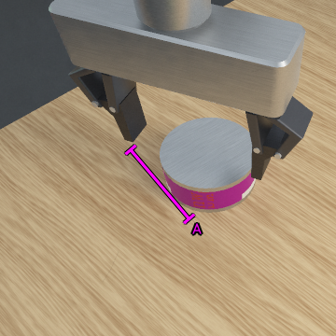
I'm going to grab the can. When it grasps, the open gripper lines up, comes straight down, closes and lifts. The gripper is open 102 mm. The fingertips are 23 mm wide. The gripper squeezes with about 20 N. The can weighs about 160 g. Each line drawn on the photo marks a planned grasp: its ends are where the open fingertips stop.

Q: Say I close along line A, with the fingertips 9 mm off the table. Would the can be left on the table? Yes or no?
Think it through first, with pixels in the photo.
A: Open fingertips: [130, 149] and [189, 218]
Way in: clear.
The fingers overlap it by 26 mm from their tips.
They only catch its edge, so the first finger pushes it aside.
Answer: Yes
